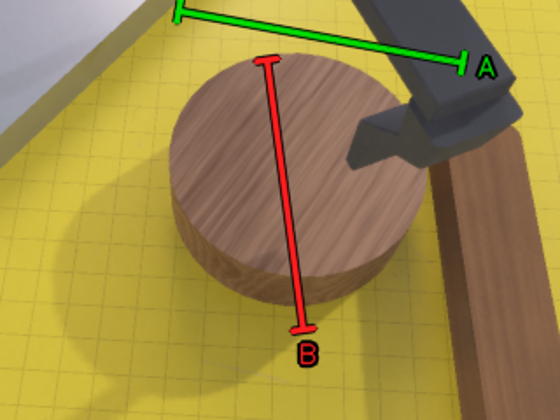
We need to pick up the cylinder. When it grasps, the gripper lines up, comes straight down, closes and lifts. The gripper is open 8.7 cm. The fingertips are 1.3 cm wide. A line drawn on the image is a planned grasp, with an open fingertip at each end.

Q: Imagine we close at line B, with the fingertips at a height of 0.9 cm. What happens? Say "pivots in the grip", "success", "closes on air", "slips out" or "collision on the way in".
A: success
